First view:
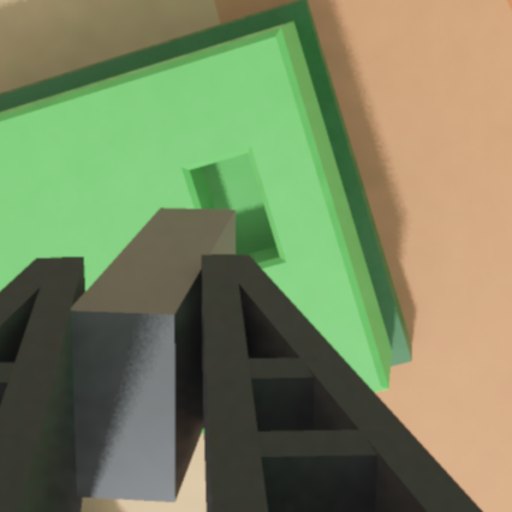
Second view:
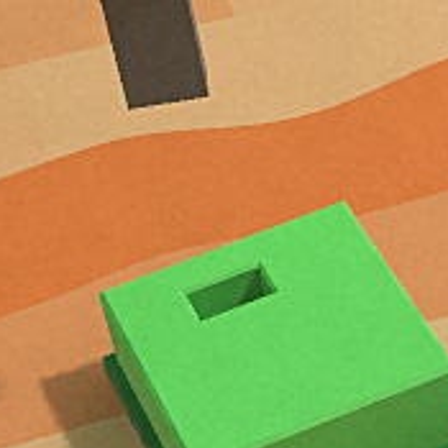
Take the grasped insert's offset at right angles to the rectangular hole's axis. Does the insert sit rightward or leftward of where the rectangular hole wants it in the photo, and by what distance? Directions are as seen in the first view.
Rightward, 3.2 mm

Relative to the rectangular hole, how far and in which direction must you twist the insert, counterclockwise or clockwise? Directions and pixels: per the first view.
Twist it 18° counterclockwise.

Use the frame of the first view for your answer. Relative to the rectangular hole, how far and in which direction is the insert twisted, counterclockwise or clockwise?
It's twisted 18° clockwise.

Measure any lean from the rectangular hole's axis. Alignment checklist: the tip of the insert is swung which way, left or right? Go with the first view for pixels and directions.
left

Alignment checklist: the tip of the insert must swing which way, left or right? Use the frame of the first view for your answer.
right

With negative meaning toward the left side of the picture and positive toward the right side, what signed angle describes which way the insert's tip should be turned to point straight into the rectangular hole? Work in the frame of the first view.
+2°

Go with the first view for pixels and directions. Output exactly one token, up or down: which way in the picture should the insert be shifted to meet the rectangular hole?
down
